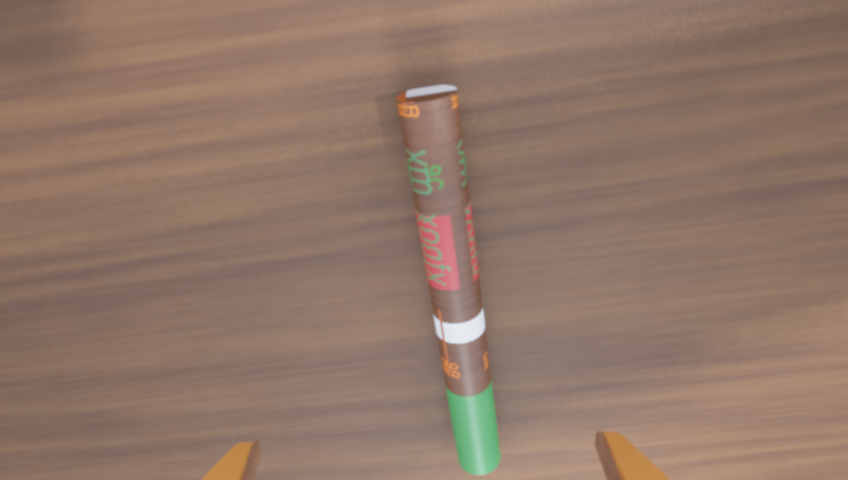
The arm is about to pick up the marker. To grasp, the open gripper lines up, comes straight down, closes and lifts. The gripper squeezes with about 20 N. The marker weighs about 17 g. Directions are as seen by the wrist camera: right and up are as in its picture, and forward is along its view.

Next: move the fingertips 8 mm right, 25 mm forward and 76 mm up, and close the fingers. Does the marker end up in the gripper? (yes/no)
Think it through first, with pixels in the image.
Open fingertips: (320, 127) and (596, 119)
Their height above the table: 8 mm
Way in: clear.
The fingers overlap it by 8 mm from their tips.
Width at the pads: 15 mm
Once gripped, the pads press on it head-on.
Weight: about 17 g
Center of mass: (458, 311), 62 mm horizontally from the middle of where it's gripped
The pads can hold that.
Answer: yes

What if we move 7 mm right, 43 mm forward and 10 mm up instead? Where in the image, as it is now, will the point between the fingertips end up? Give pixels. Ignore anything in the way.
(451, 354)
